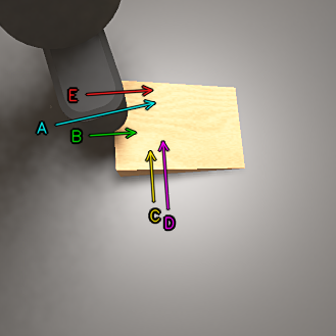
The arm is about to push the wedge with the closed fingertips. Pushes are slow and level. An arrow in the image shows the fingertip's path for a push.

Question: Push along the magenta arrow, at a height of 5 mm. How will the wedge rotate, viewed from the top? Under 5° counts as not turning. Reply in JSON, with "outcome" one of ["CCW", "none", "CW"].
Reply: {"outcome": "none"}
